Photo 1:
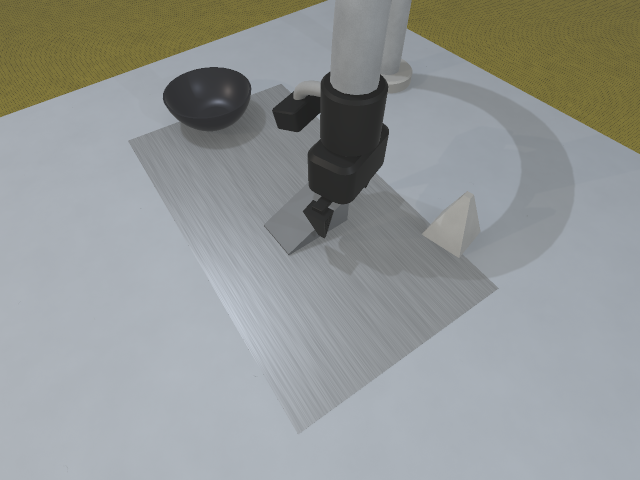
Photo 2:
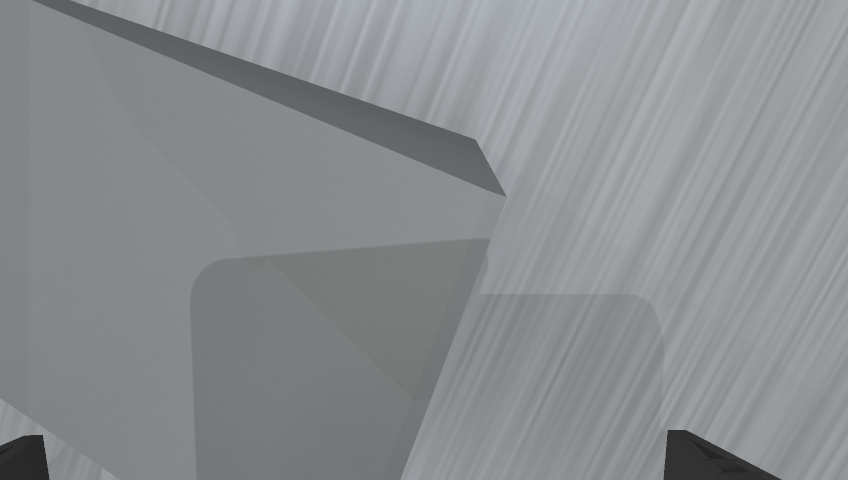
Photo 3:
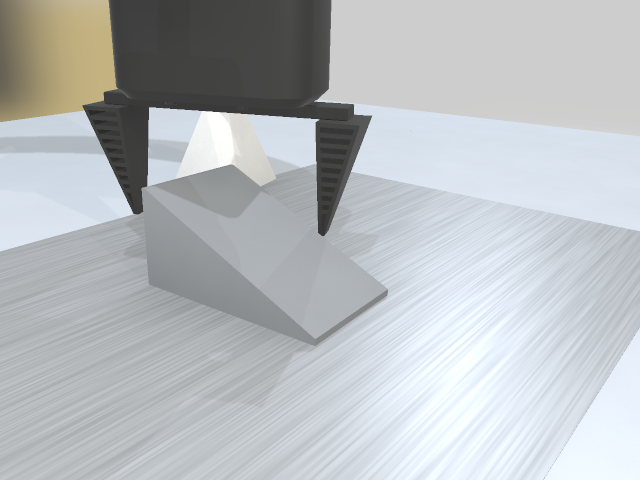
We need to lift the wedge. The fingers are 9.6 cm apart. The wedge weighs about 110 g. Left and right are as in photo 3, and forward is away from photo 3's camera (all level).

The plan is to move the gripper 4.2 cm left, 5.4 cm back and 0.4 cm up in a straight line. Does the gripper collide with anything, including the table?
Yes.
